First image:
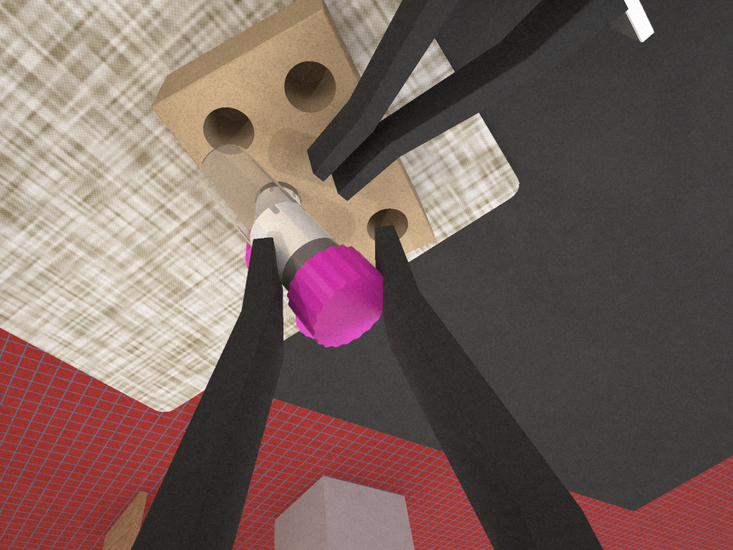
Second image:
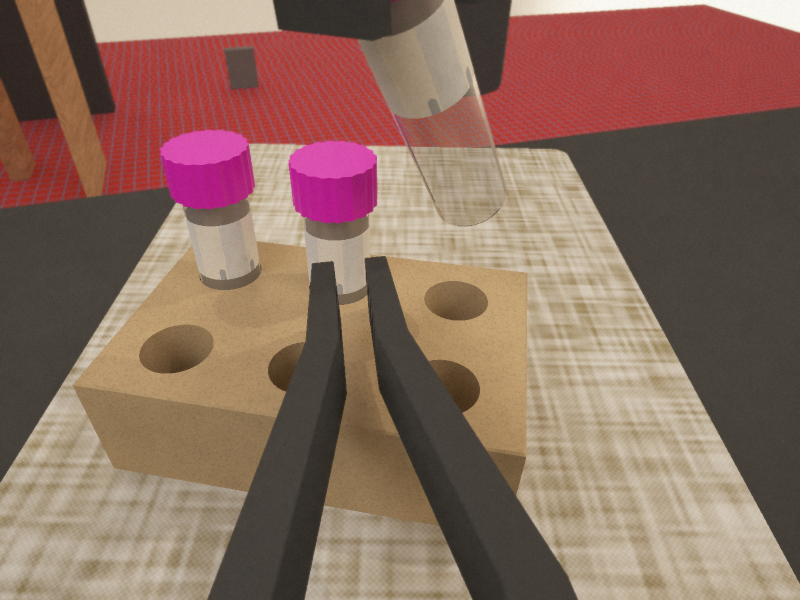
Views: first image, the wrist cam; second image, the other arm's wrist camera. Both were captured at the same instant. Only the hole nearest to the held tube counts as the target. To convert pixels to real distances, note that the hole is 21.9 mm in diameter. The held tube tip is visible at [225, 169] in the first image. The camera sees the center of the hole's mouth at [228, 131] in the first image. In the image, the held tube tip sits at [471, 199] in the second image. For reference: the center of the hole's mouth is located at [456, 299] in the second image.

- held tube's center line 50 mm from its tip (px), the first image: [291, 242]
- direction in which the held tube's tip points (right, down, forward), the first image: [-0.58, -0.59, 0.56]
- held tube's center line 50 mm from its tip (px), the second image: [418, 57]
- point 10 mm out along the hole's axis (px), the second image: [458, 276]
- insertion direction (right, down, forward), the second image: [-0.02, 0.78, 0.63]
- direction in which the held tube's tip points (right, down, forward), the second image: [0.34, 0.48, 0.81]
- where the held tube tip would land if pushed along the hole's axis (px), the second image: [459, 306]
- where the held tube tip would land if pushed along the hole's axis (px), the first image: [233, 125]
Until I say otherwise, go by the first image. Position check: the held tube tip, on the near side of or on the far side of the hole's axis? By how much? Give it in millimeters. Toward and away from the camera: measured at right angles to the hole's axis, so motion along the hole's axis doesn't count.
near side, 3 mm
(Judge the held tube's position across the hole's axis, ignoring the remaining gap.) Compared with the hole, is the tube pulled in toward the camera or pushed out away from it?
Pulled in
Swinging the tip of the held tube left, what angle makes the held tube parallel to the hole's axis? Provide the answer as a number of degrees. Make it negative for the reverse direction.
-29
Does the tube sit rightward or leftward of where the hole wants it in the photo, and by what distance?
Rightward, 1 mm
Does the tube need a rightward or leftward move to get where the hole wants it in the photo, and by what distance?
Leftward, 1 mm
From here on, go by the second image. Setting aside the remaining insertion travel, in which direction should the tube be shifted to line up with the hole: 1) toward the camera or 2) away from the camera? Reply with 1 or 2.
2
